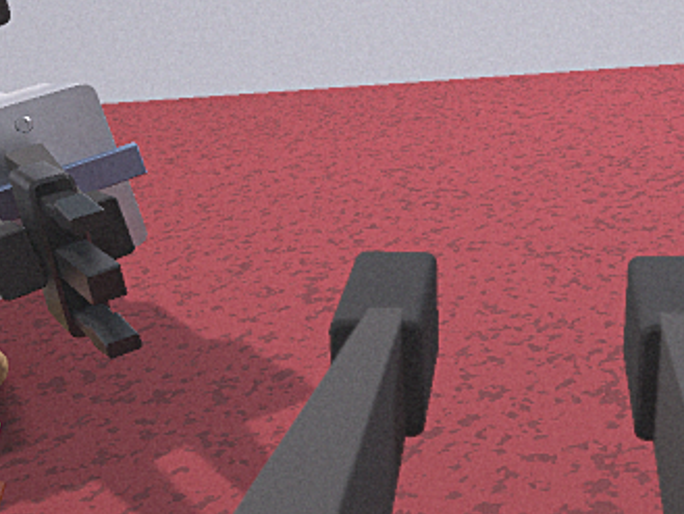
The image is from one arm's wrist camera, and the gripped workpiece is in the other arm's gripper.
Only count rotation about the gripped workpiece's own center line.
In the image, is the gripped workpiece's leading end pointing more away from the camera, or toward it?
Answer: Toward
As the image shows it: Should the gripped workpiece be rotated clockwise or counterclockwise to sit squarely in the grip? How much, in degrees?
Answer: Counterclockwise, 4 deg
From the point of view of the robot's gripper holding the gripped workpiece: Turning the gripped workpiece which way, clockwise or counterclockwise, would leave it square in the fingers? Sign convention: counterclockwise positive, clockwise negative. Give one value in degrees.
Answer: -4
